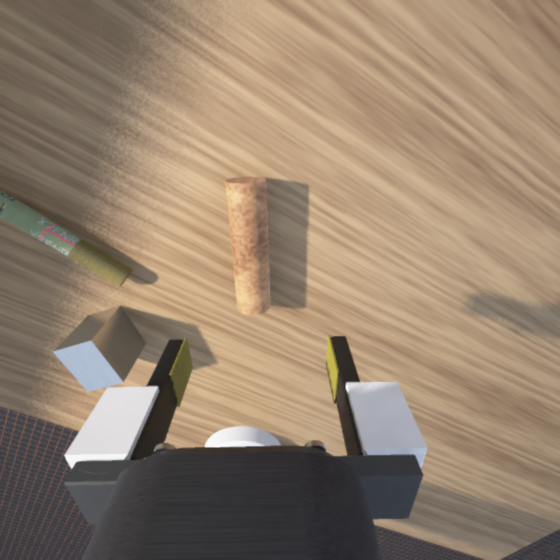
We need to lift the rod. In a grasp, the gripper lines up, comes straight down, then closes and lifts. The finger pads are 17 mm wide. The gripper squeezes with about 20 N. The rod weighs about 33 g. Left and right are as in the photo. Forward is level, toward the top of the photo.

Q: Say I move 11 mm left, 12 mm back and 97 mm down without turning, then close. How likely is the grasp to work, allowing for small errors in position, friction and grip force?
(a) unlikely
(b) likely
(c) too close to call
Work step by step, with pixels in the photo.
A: Open fingertips: (210, 275) and (290, 274)
Their height above the table: 25 mm
Way in: clear.
The fingers overlap it by 2 mm from their tips.
They meet a corner or a slope.
That's too steep for friction to hold.
Answer: a
